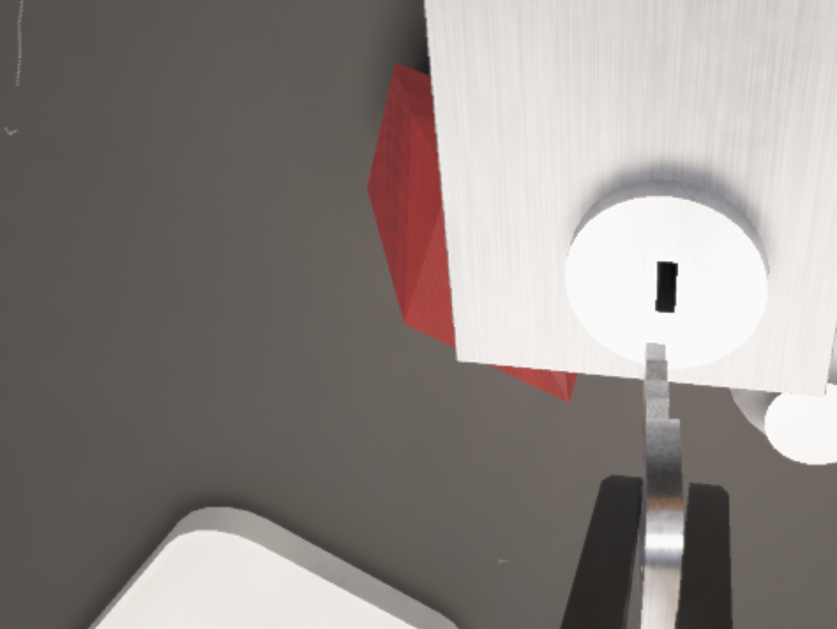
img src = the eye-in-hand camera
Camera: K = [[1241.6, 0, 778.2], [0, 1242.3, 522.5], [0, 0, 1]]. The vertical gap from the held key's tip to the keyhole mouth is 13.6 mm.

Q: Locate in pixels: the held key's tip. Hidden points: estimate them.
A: [655, 351]
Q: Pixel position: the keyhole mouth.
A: [666, 287]
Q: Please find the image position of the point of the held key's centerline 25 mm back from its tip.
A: [657, 463]
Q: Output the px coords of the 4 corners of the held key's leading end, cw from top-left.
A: [645, 342], [665, 343], [664, 359], [644, 358]
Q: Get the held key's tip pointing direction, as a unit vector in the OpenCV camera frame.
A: [-0.09, -0.66, 0.75]
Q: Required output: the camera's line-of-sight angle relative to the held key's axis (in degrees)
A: 33
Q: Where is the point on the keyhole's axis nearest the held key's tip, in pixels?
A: [658, 343]
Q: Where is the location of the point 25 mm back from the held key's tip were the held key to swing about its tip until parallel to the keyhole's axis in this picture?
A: [636, 472]
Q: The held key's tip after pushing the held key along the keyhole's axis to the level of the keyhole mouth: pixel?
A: [663, 295]
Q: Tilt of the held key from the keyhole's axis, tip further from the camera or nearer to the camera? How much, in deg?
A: 4° further
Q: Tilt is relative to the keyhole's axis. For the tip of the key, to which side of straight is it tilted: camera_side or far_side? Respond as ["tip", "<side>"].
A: ["tip", "far_side"]
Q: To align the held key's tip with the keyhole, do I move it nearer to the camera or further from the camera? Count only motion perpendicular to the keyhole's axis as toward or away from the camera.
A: Nearer
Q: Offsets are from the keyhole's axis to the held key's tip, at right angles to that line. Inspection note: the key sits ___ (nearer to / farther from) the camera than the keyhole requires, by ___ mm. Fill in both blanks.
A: Farther from, 1 mm
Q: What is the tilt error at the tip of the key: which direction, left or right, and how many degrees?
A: Left, 5°
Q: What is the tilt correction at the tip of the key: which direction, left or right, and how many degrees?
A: Right, 5°
